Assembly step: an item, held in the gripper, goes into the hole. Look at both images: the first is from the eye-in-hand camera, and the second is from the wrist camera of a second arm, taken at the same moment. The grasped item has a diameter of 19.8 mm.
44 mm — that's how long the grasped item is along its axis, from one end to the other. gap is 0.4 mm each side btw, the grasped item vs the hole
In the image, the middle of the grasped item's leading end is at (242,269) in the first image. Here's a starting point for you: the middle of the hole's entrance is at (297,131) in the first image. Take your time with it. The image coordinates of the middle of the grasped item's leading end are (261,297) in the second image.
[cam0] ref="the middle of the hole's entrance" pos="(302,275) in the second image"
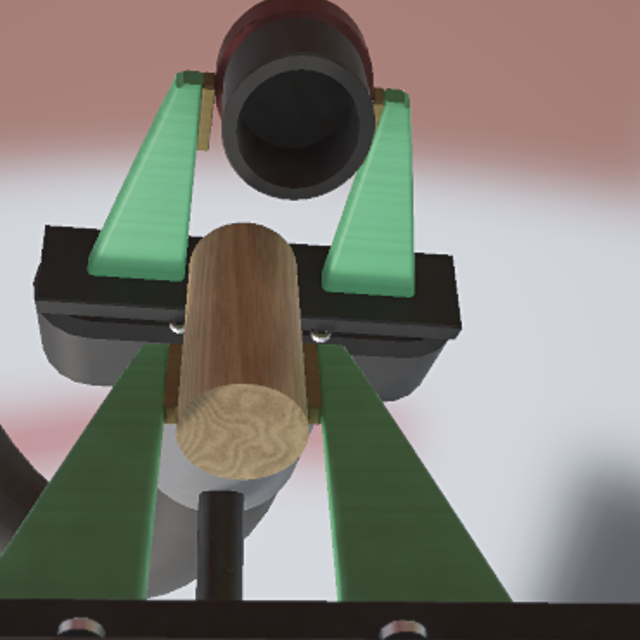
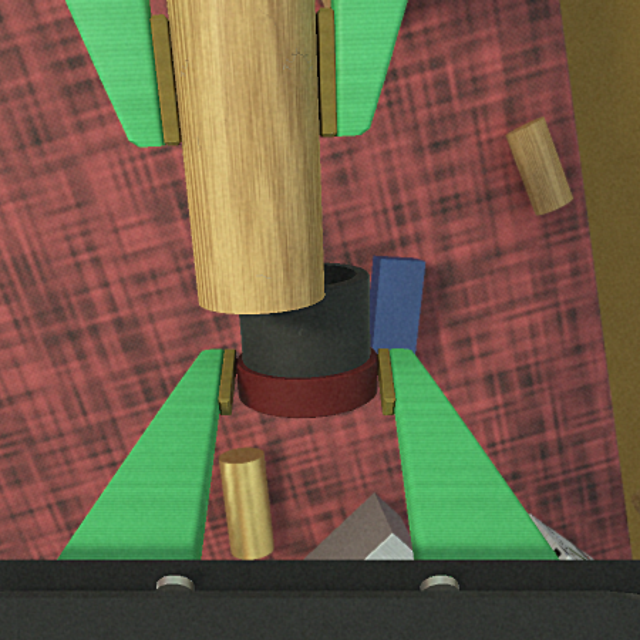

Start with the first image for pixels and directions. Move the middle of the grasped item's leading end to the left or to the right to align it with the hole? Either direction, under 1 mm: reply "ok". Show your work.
Leading end at (242,269), hole at (297,131)
Gap along the axis ≈ 2.2 mm
Pushed straight in, it lands at (242,263)
Its miss has a component of 60.0 px to the left
Scale that way ≈ 5.67 px/mm
Offset = 60.0 / 5.67 = 10.6 mm
Answer: right
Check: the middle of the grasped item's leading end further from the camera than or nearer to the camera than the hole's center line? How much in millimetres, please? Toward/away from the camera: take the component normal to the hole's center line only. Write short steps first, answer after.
The first image: leading end at (242,269), hole at (297,131)
The second image: leading end at (261,297), hole at (302,275)
Let g be the gap along the axis, d the offset away from the first image's camera, and s the offset to the right in the first image
s ≈ -10.6 mm
In the first image it looks 22.7 mm out along the axis: 0.42 g + 0.9 d + 0.07 s = 22.7
In the second image it looks -3.2 mm out along the axis: 0.98 g - 0.2 d + 0.03 s = -3.2
Solving: g = 2.2 mm, d = 25.0 mm
Answer: further, 25.0 mm
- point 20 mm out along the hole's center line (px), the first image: (303,190)
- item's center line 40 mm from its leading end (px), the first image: (242,416)
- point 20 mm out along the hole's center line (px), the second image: (297,164)
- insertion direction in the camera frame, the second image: [0.05, 0.91, 0.40]
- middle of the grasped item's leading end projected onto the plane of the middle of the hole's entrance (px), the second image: (262,311)
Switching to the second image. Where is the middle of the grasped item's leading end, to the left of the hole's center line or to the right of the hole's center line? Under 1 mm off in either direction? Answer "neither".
left
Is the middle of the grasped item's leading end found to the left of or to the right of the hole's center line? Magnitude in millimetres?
left, 7.3 mm
